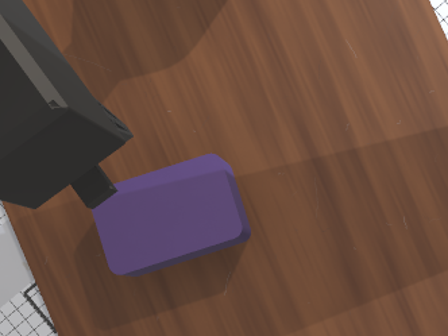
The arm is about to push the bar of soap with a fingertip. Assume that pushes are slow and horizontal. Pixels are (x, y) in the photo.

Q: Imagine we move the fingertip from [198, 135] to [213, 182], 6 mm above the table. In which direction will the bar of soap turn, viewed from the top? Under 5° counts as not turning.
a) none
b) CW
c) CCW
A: b

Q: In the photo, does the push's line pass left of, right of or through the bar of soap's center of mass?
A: Right of it

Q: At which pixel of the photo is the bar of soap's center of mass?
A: [172, 216]

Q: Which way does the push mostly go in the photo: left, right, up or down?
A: down
